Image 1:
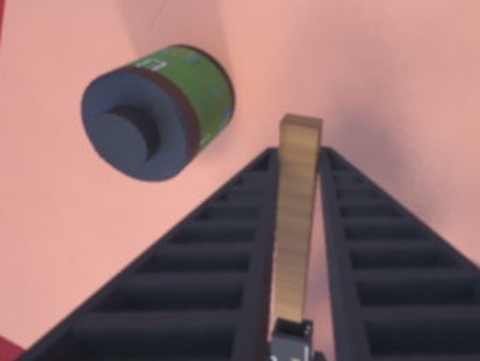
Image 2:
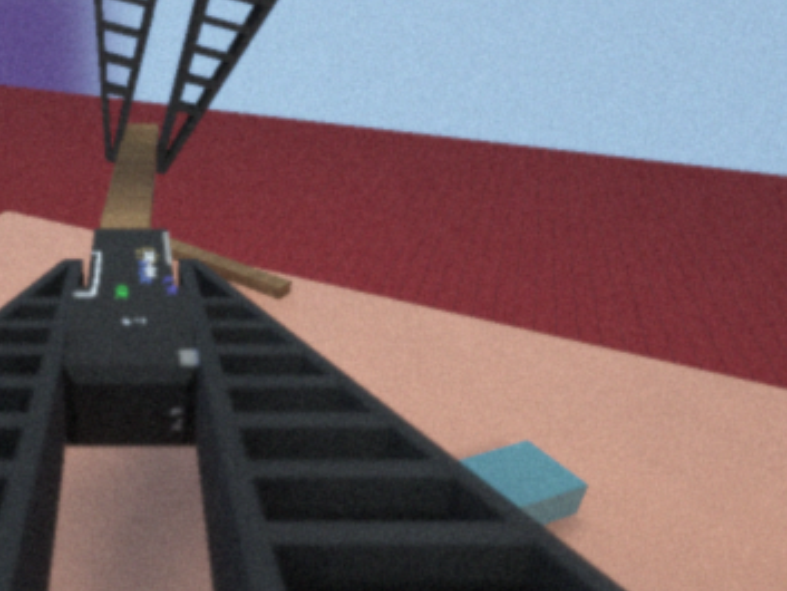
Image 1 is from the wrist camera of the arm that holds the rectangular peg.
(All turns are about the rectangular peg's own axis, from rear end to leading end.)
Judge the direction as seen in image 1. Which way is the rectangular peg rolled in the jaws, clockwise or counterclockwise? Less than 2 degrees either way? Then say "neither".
clockwise
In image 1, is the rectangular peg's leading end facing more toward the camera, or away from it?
away
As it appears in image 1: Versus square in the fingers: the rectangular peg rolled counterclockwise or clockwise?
clockwise
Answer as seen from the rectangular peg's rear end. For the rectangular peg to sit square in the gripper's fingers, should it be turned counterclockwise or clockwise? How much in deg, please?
counterclockwise, 14.9 degrees
